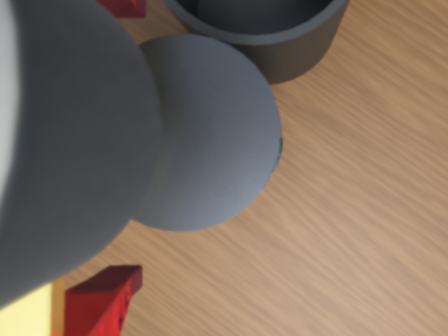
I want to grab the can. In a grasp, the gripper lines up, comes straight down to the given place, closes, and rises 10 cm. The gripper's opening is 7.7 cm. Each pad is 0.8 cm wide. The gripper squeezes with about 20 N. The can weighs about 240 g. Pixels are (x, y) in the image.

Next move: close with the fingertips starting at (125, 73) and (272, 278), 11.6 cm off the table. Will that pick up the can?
Yes
